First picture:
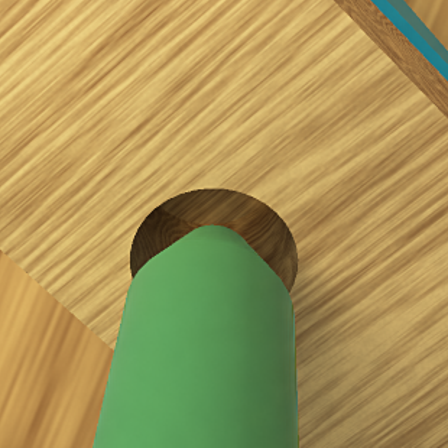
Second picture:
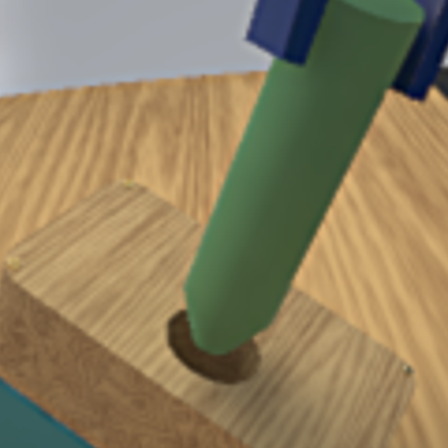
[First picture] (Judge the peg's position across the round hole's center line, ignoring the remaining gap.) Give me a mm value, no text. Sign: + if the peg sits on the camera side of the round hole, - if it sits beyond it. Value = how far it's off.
1.8

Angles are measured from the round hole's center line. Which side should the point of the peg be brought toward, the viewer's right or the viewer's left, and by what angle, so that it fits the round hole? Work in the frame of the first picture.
The viewer's left, 5°
